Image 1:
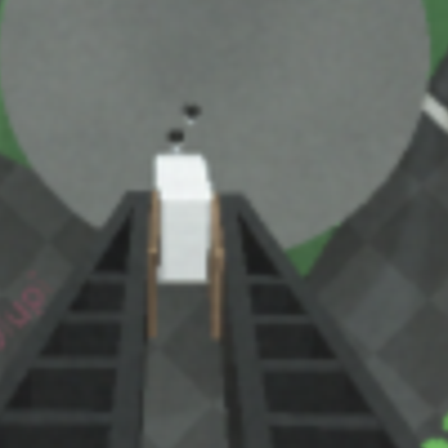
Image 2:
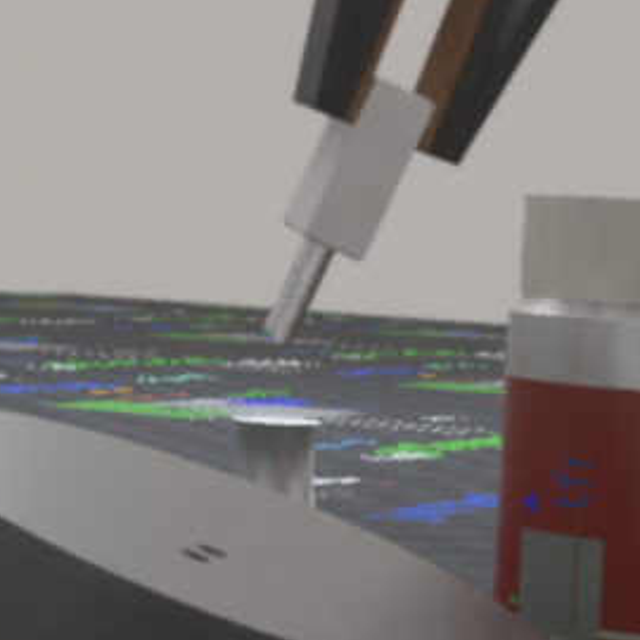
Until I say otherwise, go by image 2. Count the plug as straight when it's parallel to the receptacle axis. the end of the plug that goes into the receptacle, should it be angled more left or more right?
right
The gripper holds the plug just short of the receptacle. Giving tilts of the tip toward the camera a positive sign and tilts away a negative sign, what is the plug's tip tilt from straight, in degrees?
+3°
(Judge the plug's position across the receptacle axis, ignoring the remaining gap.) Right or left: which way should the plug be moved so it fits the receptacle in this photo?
right
